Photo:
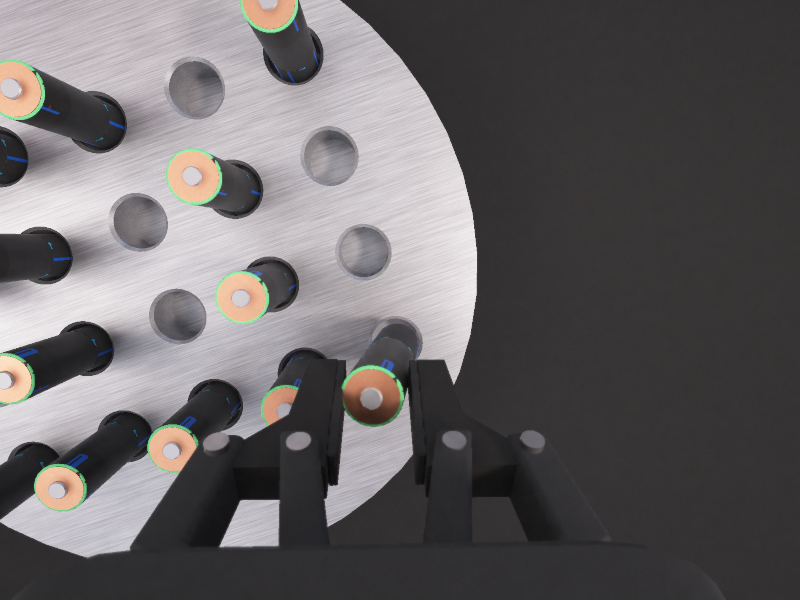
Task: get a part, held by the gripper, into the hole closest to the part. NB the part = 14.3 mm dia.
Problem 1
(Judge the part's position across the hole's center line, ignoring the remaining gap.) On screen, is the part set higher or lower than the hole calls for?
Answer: higher
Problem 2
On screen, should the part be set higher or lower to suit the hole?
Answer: lower
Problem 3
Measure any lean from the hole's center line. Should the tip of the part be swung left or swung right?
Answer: It should be swung left.
